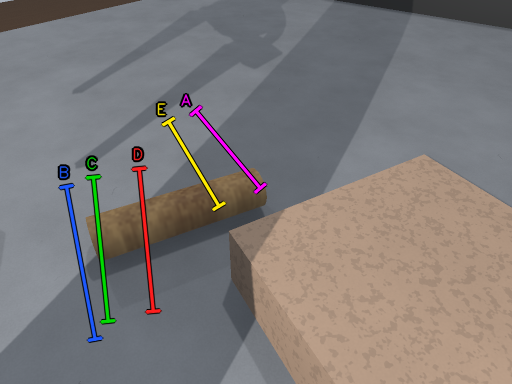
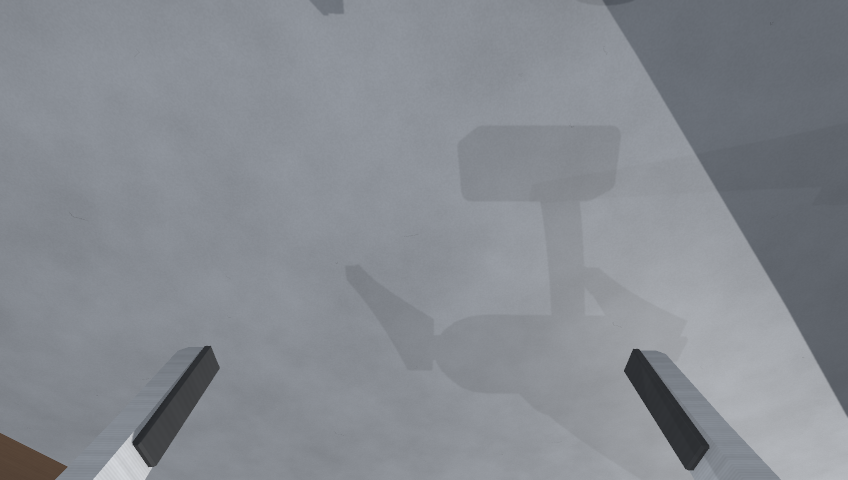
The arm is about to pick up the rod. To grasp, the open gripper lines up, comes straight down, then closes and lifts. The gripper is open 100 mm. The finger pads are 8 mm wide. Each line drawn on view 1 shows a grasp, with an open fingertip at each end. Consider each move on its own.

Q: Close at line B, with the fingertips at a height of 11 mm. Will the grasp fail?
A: Yes.

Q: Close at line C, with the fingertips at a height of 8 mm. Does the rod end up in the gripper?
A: Yes.

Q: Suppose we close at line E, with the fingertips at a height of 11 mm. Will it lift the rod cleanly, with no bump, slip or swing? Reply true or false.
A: false

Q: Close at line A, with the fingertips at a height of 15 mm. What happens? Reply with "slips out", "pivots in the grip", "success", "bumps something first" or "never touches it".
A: bumps something first
